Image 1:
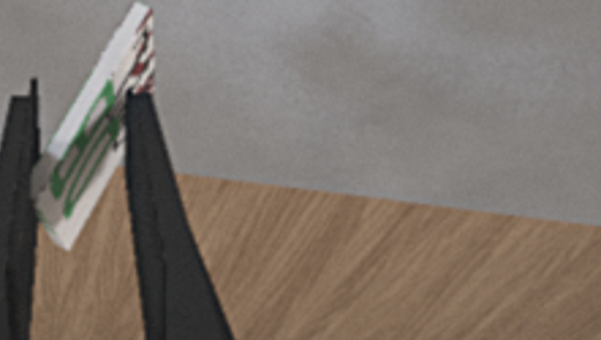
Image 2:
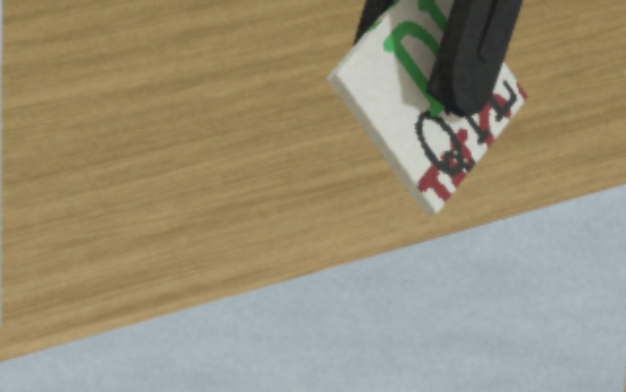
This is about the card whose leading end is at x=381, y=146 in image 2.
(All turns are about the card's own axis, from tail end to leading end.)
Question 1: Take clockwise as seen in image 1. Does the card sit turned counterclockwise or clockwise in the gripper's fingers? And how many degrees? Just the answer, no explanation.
31.7° clockwise

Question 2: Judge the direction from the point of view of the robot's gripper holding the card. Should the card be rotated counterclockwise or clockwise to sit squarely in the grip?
counterclockwise

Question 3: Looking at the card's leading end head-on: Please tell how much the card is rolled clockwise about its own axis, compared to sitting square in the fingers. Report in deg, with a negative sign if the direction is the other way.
-31.7

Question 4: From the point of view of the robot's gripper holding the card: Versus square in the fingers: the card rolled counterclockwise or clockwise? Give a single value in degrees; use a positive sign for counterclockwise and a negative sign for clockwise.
-31.7
